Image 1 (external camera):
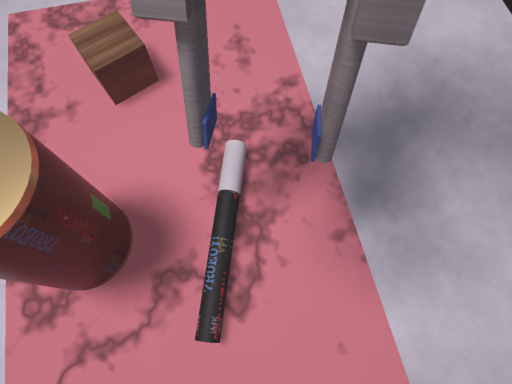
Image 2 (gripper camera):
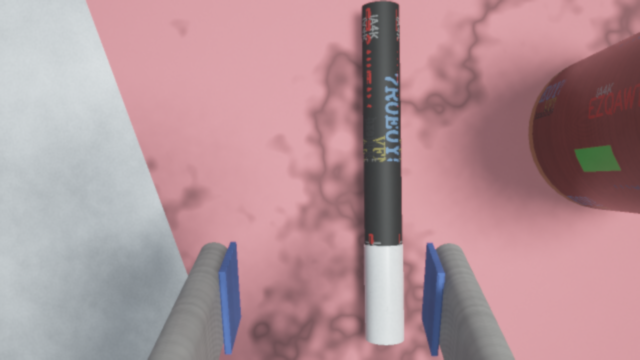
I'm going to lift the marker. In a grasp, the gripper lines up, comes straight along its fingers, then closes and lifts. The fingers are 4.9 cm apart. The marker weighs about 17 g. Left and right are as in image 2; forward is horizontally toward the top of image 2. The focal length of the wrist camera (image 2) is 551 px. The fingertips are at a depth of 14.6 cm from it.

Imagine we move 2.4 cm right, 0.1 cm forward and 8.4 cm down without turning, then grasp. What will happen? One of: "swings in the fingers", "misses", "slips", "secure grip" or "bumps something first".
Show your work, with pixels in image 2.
Open fingertips: (329, 241) and (447, 241)
Their height above the table: 1.0 cm
Way in: clear.
The fingers overlap it by 1.1 cm from their tips.
Width at the pads: 1.5 cm
Once gripped, the pads press on it head-on.
Weight: about 17 g
Center of mass: (382, 173)
The pads can hold that.
Answer: secure grip

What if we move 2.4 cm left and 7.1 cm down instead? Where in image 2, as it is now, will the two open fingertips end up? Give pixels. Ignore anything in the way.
(209, 247) and (332, 247)

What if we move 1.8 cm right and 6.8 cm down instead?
(315, 248) and (441, 249)

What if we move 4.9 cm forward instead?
(239, 94) and (423, 94)
